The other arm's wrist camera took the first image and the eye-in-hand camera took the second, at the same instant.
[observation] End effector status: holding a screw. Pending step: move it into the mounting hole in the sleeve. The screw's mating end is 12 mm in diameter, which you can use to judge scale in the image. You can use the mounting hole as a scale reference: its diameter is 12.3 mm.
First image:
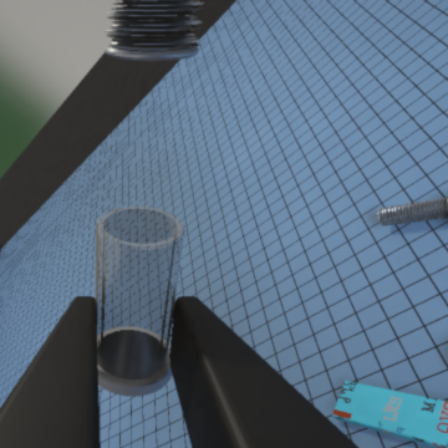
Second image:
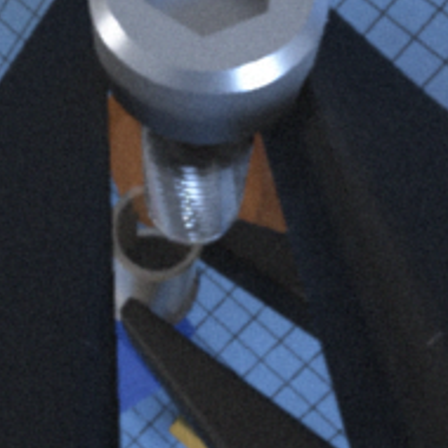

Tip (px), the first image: (151, 54)
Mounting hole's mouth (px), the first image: (140, 225)
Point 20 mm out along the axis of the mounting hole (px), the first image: (149, 99)
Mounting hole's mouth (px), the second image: (156, 229)
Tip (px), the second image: (192, 198)
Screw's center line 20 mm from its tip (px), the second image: (197, 134)
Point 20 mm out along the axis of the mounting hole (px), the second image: (161, 186)
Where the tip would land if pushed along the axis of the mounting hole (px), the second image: (180, 254)
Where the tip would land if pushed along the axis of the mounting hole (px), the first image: (137, 240)

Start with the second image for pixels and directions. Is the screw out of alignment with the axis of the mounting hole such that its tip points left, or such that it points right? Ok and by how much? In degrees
2.6° right

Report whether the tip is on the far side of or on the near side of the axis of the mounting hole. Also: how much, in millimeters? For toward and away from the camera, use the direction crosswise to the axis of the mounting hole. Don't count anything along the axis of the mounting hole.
3.0 mm to the near side

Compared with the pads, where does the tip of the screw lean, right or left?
Right

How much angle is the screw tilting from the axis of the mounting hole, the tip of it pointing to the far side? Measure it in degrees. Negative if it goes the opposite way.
-0.6
